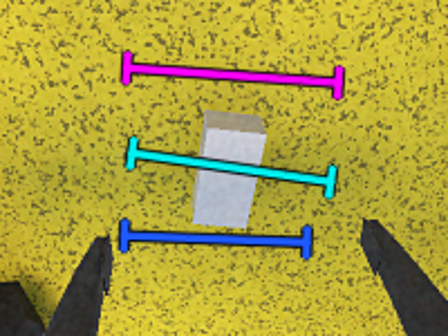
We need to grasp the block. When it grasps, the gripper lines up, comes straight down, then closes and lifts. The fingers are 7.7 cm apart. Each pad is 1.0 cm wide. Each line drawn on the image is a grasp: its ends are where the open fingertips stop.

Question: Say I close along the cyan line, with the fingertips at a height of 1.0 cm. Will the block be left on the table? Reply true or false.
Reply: false
